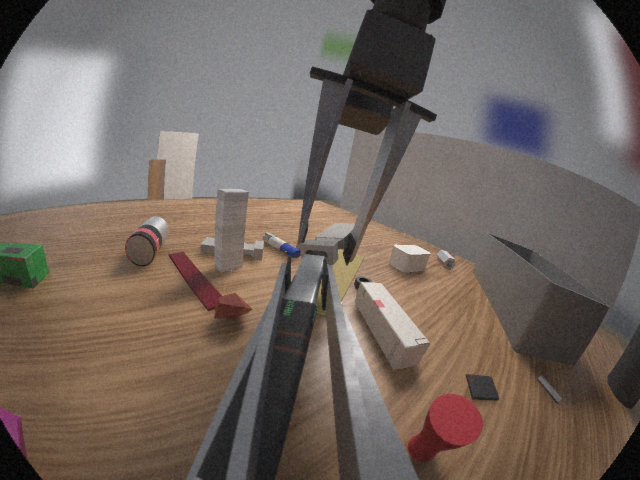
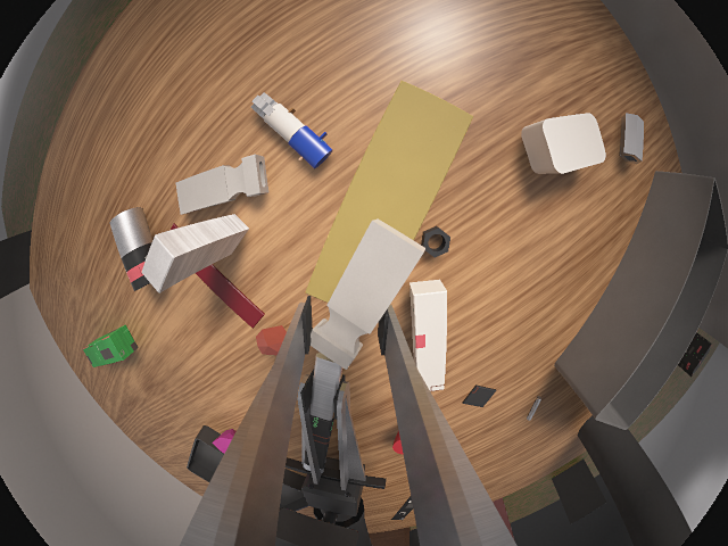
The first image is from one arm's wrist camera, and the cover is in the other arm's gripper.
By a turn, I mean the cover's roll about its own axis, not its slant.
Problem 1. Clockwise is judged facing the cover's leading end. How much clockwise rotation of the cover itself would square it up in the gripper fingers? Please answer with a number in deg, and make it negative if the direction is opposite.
+23.7
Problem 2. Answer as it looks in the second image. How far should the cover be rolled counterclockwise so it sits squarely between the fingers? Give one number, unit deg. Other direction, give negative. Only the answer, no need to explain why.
+23.7
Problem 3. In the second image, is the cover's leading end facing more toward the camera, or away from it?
Away
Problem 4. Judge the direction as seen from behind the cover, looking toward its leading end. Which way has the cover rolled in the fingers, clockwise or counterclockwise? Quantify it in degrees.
23.7 degrees clockwise
